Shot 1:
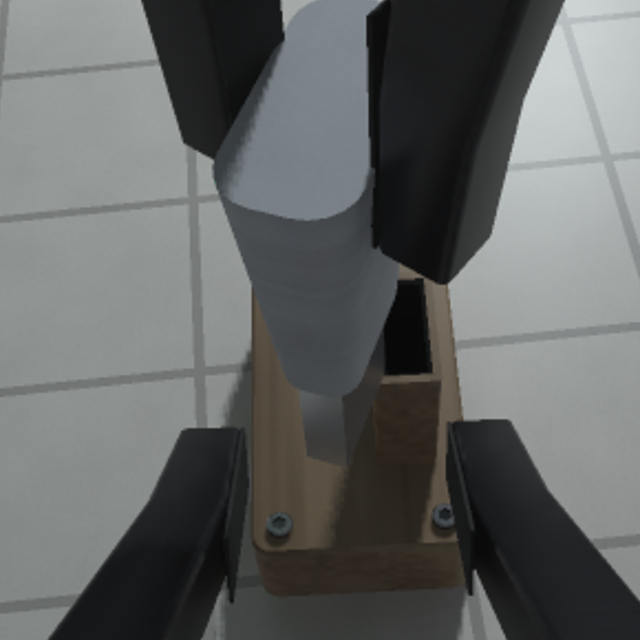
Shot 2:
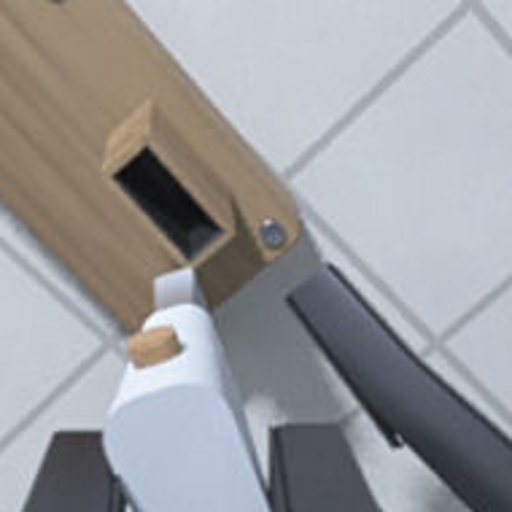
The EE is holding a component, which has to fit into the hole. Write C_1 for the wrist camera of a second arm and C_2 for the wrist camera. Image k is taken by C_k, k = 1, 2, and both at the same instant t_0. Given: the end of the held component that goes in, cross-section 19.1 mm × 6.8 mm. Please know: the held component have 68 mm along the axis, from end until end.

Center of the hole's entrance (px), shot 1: [403, 326]
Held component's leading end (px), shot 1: [346, 417]
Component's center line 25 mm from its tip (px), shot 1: [340, 327]
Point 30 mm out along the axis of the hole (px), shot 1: [405, 207]
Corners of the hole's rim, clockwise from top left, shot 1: [380, 283], [419, 281], [428, 370], [387, 372]
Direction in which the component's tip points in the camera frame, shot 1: [0.04, 0.51, 0.86]
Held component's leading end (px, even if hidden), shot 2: [191, 317]
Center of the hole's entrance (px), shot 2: [168, 204]
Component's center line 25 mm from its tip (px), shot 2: [193, 373]
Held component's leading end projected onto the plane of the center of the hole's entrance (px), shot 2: [191, 316]
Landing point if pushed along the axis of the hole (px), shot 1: [346, 418]

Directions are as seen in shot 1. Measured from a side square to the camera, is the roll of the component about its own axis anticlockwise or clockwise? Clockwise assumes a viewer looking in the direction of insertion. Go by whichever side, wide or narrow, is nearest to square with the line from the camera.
Clockwise

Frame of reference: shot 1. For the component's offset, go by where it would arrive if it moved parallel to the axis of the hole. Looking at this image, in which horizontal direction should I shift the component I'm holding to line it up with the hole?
To the right.

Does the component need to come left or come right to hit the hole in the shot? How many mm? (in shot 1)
Right, 10 mm

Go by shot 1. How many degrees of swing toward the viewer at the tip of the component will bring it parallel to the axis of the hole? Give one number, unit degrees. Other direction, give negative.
0.2

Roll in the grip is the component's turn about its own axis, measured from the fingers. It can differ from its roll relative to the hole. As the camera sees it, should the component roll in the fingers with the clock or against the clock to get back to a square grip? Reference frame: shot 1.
with the clock

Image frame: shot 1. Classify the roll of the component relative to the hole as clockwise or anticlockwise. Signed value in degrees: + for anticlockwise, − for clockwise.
-21.5

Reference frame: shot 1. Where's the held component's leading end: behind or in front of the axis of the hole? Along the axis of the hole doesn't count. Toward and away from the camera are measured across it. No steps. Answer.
In front

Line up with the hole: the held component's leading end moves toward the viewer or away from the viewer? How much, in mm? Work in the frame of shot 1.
19 mm away

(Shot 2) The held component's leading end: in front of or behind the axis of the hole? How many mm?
21 mm behind

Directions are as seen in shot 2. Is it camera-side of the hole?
No.

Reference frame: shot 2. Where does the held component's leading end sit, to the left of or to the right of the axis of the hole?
Right
